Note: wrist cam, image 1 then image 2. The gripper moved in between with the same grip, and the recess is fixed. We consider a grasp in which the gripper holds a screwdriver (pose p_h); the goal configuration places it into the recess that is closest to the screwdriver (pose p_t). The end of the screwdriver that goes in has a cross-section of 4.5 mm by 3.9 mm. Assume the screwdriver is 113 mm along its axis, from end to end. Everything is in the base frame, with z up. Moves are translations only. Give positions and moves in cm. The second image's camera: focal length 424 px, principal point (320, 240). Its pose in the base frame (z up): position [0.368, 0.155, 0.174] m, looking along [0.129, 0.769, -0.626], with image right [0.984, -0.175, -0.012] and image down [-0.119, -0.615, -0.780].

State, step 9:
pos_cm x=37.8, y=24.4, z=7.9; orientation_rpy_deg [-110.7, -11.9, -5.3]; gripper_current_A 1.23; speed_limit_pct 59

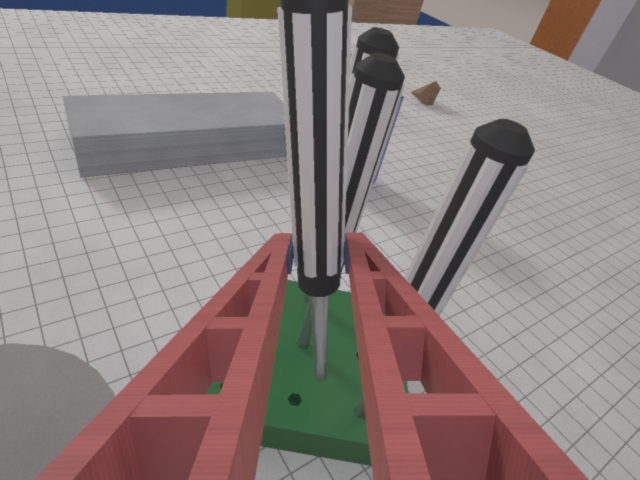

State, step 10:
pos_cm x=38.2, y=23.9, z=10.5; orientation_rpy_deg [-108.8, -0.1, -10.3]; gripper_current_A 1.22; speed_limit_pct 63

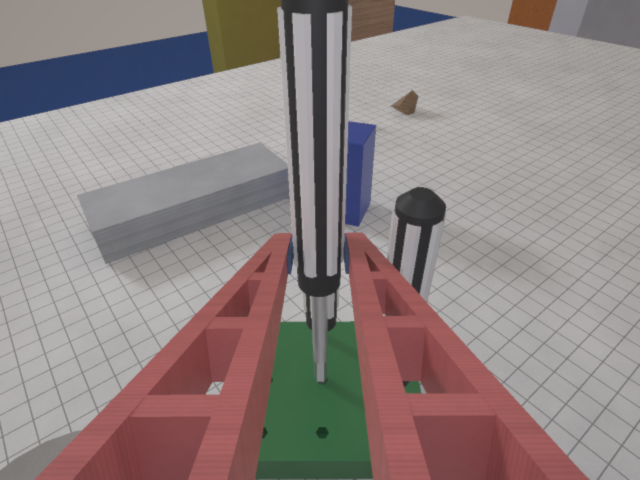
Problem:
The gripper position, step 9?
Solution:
x=37.8, y=24.4, z=7.9
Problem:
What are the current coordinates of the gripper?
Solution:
x=38.2, y=23.9, z=10.5
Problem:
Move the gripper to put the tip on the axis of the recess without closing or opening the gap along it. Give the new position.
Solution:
x=38.2, y=23.9, z=10.5
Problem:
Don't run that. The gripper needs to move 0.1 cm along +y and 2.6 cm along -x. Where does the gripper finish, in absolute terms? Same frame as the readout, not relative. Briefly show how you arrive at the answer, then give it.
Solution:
Now at x=38.2, y=23.9, z=10.5
Move by x=-2.6, y=0.1, z=0.0
x: 38.2 - 2.6 = 35.6
y: 23.9 + 0.1 = 24.0
z: 10.5 + 0.0 = 10.5
So: x=35.6, y=24.0, z=10.5
